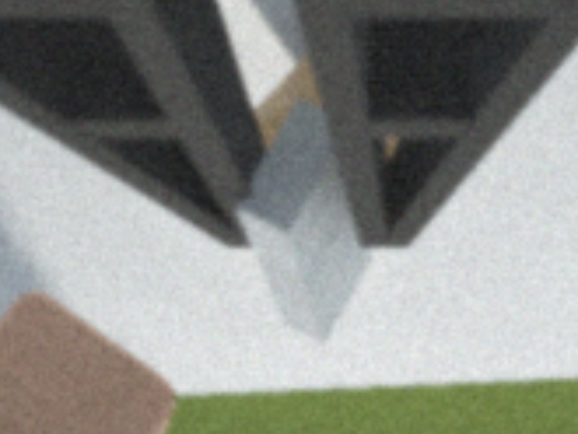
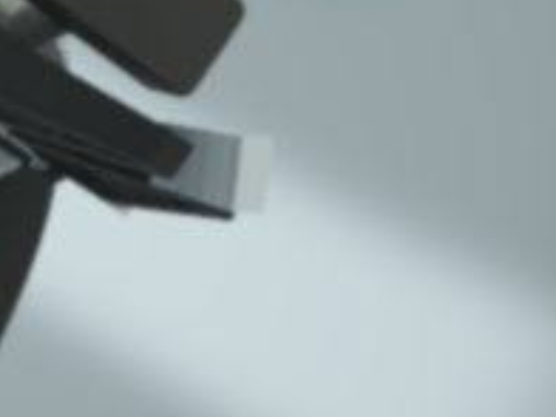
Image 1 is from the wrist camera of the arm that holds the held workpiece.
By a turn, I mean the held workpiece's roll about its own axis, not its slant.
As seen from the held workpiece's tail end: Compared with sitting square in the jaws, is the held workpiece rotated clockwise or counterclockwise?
Clockwise
